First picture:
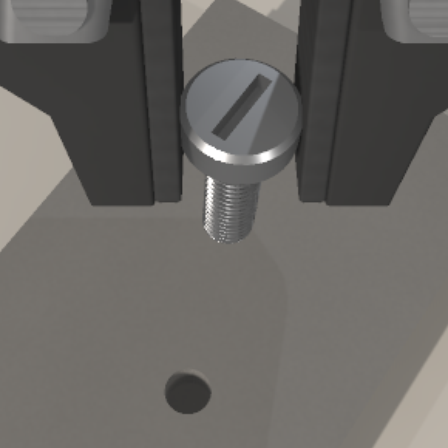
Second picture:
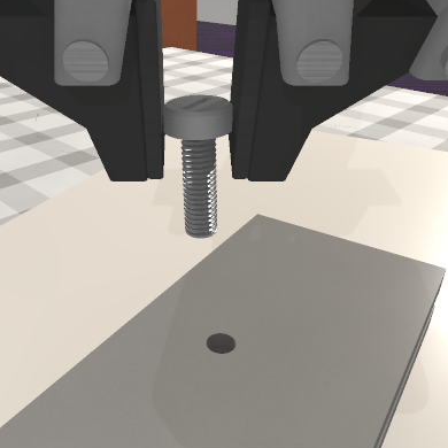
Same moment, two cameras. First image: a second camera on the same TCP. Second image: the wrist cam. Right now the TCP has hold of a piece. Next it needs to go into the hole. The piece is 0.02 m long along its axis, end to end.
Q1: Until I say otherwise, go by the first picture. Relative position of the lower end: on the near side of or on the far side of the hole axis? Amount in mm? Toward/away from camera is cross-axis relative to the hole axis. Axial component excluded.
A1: 8.5 mm to the far side

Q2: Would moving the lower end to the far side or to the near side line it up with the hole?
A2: Near side
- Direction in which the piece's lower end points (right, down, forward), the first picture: [-0.04, 0.37, 0.93]
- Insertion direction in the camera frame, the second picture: [0.00, 0.87, 0.49]

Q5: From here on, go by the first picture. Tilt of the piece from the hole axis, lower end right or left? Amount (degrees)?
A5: 2° left
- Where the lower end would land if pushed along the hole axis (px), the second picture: (198, 375)
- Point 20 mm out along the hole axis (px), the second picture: (225, 257)
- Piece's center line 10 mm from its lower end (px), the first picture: (234, 170)
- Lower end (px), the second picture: (201, 230)
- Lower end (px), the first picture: (227, 221)
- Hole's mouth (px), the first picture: (187, 391)
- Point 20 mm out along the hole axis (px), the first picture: (182, 341)
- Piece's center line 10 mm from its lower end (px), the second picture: (199, 170)
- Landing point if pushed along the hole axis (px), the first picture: (224, 326)

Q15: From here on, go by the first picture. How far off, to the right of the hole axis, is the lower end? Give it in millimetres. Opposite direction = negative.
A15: 5.0

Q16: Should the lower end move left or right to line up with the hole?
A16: Left
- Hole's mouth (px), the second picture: (220, 343)

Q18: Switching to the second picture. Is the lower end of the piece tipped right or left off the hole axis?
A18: Right

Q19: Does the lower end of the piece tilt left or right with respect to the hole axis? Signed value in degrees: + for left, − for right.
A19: -2
